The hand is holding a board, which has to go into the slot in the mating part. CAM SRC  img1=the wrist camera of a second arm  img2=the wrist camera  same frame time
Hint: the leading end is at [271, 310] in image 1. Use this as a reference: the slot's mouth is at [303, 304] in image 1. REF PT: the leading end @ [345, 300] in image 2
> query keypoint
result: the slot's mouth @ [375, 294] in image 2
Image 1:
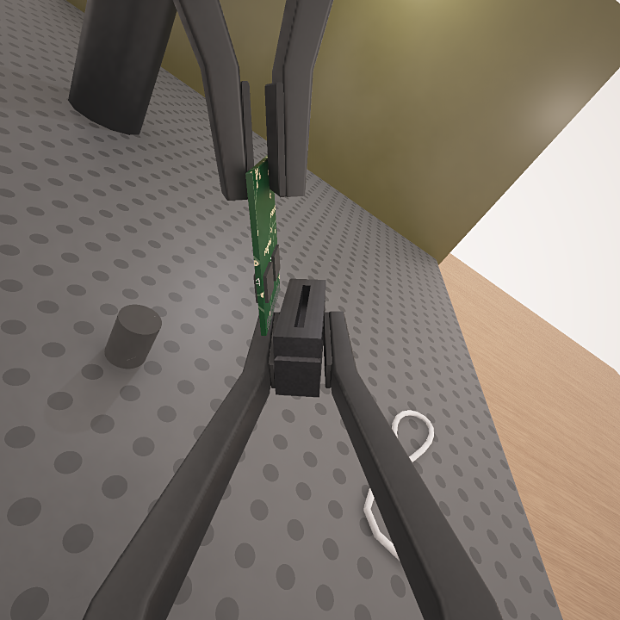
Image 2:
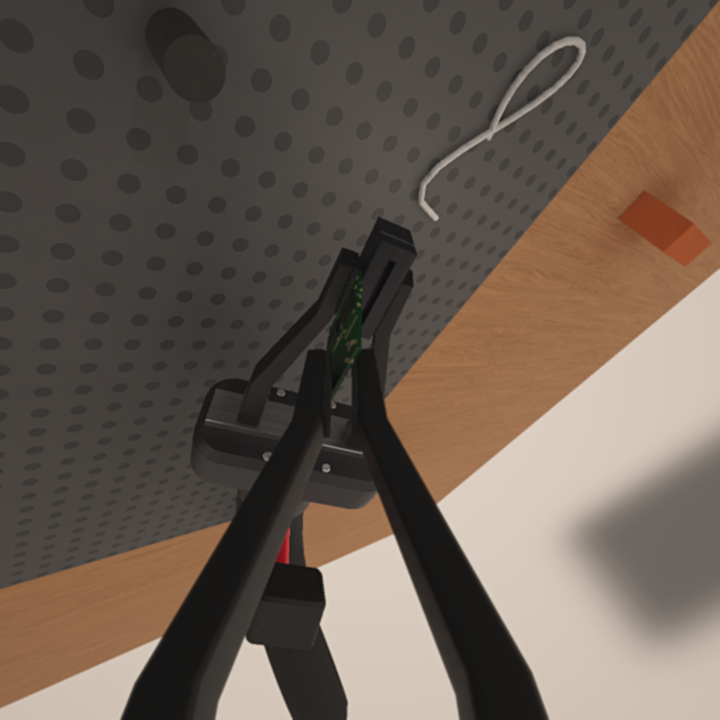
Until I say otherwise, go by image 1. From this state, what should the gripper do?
Move the board 0.0106 m to the right and 0.0053 m further from the camera. Then push it straight in.
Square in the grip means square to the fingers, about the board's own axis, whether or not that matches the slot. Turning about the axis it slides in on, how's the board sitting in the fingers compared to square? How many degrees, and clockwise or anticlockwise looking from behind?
23 degrees clockwise
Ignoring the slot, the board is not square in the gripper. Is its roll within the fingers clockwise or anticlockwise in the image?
Clockwise
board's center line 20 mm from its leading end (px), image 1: [267, 253]
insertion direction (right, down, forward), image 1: [-0.01, 0.87, 0.49]
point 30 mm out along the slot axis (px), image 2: [379, 341]
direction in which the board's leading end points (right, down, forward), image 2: [0.01, -0.65, 0.76]
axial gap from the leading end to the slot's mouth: 0.0006 m
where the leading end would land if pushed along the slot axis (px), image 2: [345, 299]
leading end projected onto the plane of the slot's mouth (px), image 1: [271, 312]
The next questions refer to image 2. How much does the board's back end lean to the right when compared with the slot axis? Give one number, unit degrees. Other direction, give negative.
-2
